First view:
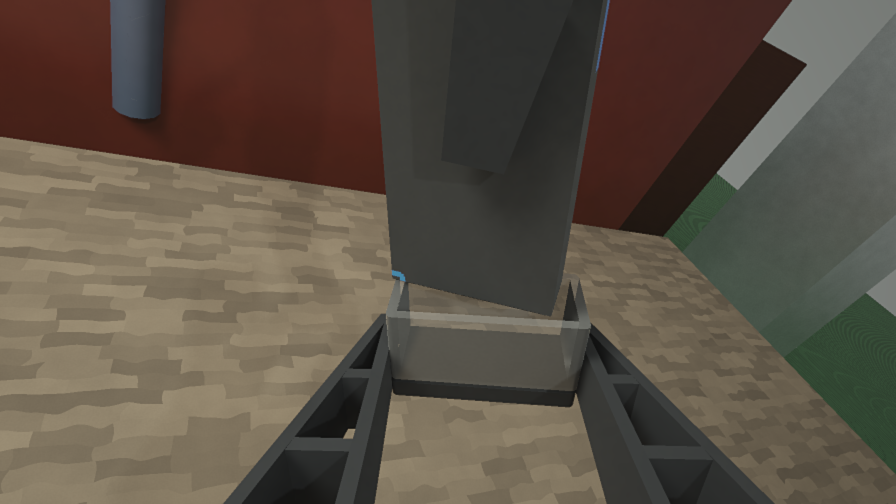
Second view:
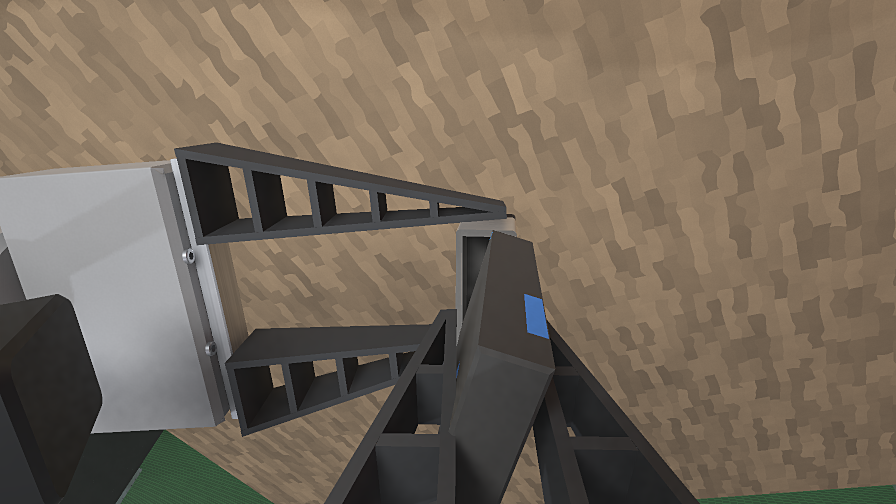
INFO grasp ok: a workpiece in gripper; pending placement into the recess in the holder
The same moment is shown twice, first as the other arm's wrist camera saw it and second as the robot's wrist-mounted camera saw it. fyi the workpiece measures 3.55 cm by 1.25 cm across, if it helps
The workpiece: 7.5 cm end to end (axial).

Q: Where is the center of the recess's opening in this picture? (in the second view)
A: [484, 293]
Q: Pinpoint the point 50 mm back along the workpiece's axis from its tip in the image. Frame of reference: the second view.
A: [488, 370]
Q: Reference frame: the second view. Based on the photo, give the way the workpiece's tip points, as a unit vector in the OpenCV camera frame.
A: [0.12, -0.29, 0.95]
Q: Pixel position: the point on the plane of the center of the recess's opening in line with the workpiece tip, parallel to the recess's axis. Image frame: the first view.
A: [476, 284]
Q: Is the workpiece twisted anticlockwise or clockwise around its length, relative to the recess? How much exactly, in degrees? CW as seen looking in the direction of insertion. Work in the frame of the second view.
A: clockwise, 16°
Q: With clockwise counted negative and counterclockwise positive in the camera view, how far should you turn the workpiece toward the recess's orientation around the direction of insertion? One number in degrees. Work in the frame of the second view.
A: +16°
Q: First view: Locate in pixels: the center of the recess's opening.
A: [487, 294]
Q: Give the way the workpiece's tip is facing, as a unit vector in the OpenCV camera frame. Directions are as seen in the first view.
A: [0.00, 0.84, 0.55]
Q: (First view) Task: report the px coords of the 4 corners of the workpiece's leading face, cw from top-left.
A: [417, 254], [557, 285], [547, 316], [397, 279]
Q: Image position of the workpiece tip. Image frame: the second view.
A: [495, 287]
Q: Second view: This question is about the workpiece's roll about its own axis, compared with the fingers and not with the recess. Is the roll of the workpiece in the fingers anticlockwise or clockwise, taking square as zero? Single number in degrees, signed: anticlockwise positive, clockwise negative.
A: -16
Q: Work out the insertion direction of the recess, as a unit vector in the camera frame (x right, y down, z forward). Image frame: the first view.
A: [0.00, 0.84, 0.55]
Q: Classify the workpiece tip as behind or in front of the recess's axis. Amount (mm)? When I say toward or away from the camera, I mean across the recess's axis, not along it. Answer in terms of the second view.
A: in front, 2.7 mm
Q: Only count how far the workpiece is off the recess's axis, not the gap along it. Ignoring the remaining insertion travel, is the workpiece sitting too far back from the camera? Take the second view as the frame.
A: No.
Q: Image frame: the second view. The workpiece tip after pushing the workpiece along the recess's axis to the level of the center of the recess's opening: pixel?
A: [495, 286]
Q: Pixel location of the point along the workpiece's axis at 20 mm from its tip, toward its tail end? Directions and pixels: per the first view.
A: [480, 202]
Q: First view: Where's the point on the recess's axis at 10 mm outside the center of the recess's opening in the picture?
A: [489, 256]
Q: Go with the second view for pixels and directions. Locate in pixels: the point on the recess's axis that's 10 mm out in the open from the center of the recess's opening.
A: [483, 305]
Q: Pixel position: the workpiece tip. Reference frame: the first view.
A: [476, 282]
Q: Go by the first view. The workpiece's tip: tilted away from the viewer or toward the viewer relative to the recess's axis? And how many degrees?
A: 0°
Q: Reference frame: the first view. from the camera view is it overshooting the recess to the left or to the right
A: to the left
